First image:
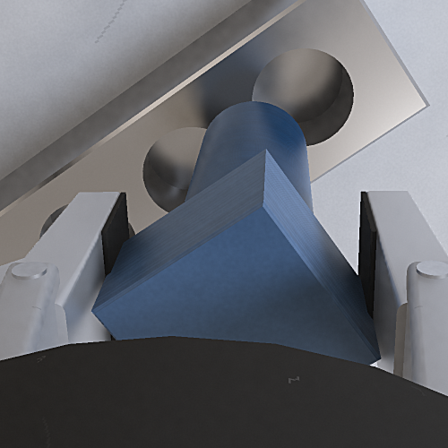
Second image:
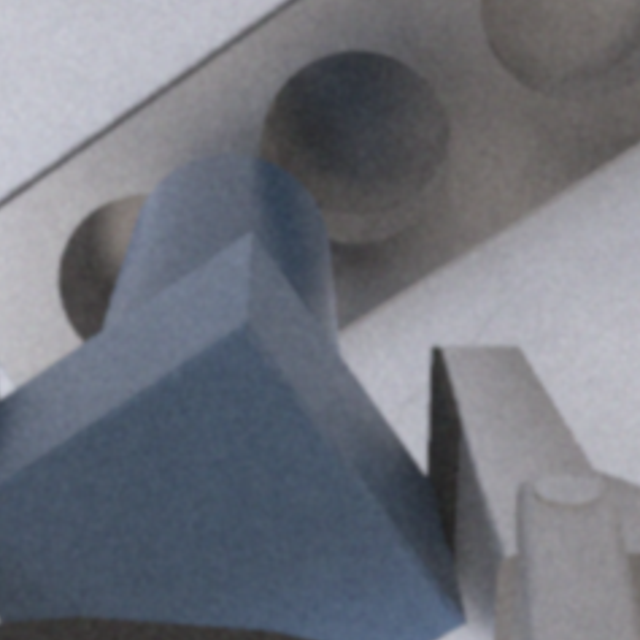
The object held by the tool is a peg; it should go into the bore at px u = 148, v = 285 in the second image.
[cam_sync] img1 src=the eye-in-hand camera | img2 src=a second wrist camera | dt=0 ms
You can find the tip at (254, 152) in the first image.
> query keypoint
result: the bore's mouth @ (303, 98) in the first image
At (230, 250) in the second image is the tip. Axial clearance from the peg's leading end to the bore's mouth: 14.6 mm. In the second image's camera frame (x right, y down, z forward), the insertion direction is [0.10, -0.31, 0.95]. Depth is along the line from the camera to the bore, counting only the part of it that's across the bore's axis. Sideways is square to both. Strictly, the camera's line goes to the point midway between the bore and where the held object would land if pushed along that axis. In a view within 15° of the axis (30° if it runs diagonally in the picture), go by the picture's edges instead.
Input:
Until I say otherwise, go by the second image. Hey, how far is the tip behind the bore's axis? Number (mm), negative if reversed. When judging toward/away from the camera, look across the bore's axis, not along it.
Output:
-14.6
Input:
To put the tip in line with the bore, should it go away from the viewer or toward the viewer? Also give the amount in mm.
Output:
14.6 mm away
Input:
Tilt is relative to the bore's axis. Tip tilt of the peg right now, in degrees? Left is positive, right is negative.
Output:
+6°
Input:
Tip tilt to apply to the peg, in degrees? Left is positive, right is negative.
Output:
-6°
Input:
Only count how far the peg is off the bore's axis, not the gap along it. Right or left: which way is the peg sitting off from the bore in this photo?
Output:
right
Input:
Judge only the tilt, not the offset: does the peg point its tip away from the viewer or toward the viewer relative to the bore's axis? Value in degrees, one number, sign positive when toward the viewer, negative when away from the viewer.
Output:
+1
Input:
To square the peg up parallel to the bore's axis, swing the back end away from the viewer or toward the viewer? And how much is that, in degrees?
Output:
1 degree toward
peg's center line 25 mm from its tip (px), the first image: (251, 187)
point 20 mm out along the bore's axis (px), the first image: (312, 124)
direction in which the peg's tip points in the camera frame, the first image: [0.01, -0.37, 0.93]
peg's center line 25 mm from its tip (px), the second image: (224, 313)
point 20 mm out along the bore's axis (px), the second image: (122, 324)
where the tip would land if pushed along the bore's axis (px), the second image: (242, 226)
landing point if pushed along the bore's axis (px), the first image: (250, 132)
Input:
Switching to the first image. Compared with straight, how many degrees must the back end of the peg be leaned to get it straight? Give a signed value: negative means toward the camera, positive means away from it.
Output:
+5°
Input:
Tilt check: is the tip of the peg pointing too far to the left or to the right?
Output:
right
